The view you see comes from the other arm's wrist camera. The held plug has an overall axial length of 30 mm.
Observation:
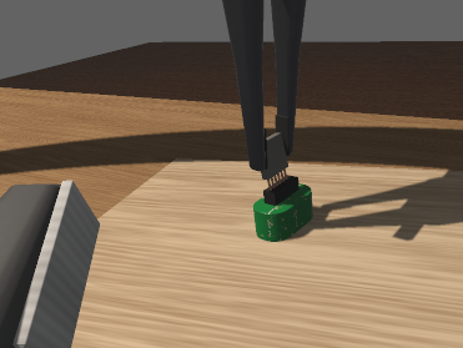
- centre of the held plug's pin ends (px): (278, 184)

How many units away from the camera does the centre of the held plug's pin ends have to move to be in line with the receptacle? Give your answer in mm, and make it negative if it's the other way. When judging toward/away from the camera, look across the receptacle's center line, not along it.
+1.7

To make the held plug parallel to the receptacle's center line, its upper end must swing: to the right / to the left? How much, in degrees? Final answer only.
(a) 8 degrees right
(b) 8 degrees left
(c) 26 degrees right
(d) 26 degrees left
a

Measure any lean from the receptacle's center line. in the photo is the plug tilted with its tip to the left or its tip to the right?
right
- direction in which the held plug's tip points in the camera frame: [0.22, 0.91, 0.35]
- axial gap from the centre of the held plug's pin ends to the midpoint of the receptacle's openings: 0.3 mm
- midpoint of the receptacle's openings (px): (281, 183)
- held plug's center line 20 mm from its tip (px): (271, 154)

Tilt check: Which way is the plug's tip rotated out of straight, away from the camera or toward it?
The tip is rotated 6° toward the camera.

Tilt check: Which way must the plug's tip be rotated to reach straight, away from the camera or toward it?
The tip must be rotated 6° away from the camera.

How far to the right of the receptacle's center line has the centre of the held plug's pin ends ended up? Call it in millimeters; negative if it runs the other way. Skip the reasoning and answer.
-1.5
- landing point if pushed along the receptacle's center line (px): (278, 185)
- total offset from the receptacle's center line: 2.2 mm
